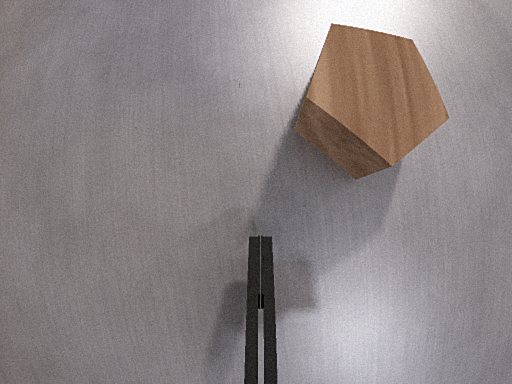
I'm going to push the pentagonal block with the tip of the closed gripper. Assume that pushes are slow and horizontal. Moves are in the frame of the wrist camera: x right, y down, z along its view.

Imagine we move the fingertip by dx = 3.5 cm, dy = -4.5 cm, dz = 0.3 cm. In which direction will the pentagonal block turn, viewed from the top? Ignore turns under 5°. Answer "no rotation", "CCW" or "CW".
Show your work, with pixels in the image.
The push goes from [260, 244] to [348, 126].
In the image, it goes mostly up.
The center of mass is at [367, 101].
The push's line passes through the center of mass.
Pushing up, through the center of mass, slides it with almost no turn.
Answer: no rotation
